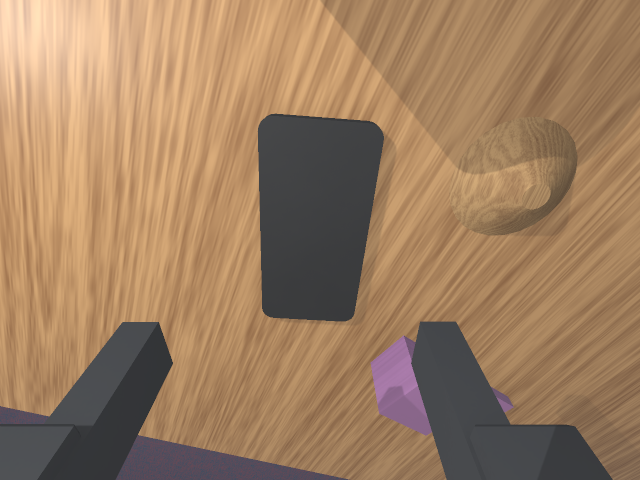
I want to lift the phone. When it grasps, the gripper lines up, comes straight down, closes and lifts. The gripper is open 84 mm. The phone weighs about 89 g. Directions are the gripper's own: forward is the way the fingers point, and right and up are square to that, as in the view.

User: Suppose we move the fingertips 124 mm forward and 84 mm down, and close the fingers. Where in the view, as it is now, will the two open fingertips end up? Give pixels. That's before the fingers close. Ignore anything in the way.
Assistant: [257, 297] and [359, 297]

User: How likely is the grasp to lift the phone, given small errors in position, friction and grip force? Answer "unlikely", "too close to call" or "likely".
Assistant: likely
